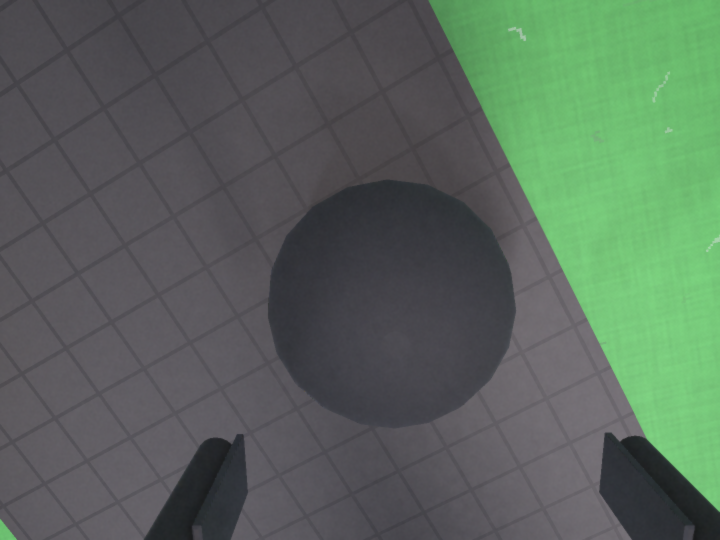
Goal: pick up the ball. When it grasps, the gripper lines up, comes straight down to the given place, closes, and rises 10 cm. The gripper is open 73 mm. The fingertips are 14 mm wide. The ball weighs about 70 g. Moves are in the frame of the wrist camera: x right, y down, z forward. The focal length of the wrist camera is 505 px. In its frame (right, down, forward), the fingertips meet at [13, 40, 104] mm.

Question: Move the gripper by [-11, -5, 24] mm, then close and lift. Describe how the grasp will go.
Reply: A finger catches its edge, and pushes it aside.

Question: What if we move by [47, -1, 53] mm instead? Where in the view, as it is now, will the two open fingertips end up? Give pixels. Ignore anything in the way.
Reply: [433, 394] and [670, 393]

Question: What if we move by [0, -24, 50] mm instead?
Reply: [282, 323] and [522, 321]

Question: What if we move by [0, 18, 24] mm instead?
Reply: [267, 500] and [556, 500]

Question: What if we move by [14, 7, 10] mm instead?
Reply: [317, 476] and [643, 475]

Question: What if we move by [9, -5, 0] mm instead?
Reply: [289, 441] and [644, 439]
